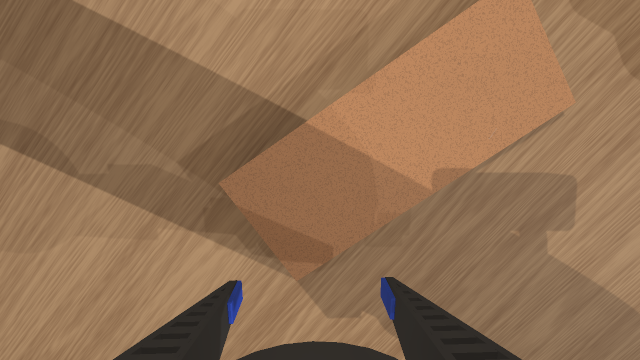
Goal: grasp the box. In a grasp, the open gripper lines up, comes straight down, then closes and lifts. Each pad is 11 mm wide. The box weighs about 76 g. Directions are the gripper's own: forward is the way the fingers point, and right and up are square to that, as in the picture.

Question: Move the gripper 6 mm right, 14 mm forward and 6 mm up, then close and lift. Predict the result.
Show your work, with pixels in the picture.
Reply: Open fingertips: (258, 264) and (384, 261)
Their height above the table: 29 mm
Way in: clear.
Between the pads: nothing. They close 7 mm short of it.
Answer: The fingers miss it, and close on air.

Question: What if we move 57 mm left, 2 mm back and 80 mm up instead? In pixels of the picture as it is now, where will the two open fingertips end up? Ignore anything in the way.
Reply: (98, 132) and (264, 132)

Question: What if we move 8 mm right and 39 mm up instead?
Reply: (254, 217) and (400, 215)
